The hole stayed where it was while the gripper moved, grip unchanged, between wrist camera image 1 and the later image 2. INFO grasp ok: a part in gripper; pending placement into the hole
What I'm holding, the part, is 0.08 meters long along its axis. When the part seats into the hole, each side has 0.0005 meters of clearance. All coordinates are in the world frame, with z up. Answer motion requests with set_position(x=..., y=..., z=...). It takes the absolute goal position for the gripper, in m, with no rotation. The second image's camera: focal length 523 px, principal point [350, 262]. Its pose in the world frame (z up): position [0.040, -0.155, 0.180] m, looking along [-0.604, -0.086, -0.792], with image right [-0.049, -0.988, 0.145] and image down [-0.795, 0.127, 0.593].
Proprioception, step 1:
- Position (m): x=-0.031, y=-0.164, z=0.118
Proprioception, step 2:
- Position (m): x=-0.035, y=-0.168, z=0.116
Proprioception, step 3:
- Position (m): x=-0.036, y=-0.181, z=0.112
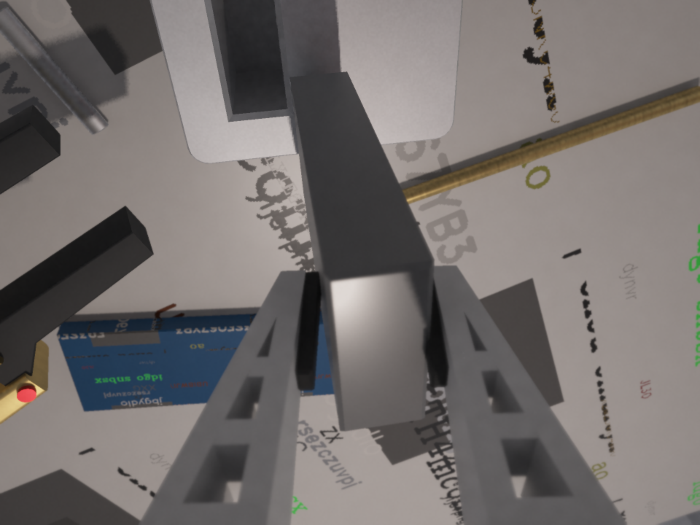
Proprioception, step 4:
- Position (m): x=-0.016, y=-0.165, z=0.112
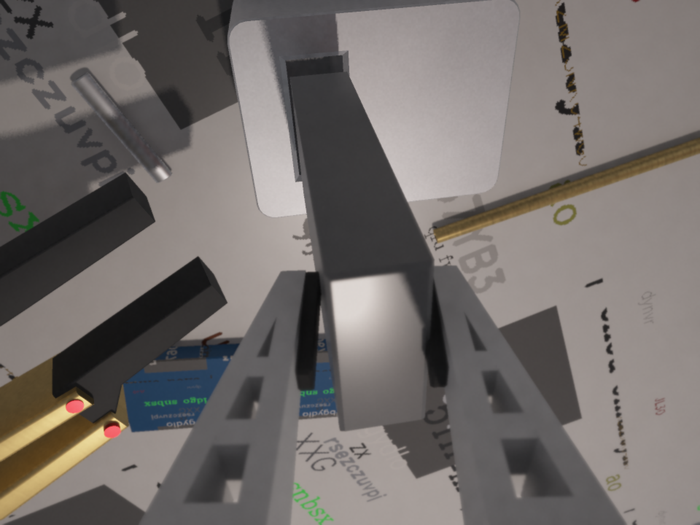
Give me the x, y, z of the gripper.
x=-0.016, y=-0.165, z=0.112
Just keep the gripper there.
set_position(x=-0.016, y=-0.165, z=0.112)
